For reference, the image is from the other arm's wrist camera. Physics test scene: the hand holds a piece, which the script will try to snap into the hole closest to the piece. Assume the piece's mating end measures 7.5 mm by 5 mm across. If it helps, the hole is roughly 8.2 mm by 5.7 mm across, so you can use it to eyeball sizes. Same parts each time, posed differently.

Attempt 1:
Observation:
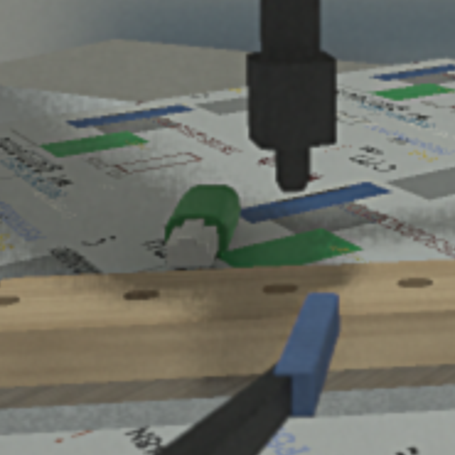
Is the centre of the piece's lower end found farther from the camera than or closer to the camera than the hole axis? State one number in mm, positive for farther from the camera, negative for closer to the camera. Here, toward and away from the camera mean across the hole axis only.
-8.4

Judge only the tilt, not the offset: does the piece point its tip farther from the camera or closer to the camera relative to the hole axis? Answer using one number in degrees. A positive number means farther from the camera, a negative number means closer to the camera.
2

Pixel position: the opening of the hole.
[279, 288]

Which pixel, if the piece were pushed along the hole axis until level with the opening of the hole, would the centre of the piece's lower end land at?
[298, 302]

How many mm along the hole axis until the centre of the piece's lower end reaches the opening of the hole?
25.4 mm

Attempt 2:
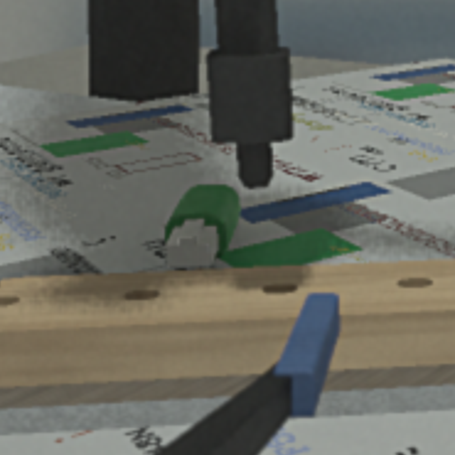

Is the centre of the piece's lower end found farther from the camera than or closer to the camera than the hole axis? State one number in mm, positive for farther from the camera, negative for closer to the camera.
-5.8

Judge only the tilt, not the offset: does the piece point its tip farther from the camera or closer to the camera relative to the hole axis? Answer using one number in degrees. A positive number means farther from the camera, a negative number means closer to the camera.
-1

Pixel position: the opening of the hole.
[279, 288]

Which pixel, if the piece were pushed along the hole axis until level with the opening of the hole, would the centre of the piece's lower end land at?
[263, 300]

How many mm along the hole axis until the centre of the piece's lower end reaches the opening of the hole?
25.9 mm
